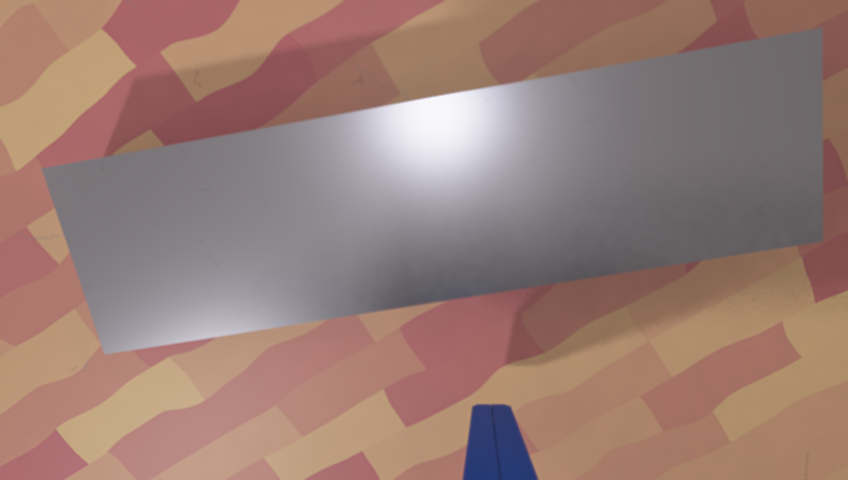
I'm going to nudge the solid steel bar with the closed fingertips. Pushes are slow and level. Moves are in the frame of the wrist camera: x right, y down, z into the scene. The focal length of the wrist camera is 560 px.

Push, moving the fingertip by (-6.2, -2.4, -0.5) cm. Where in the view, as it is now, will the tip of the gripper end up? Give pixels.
(174, 301)

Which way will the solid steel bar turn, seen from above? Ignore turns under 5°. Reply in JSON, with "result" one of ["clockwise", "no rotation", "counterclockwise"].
{"result": "clockwise"}
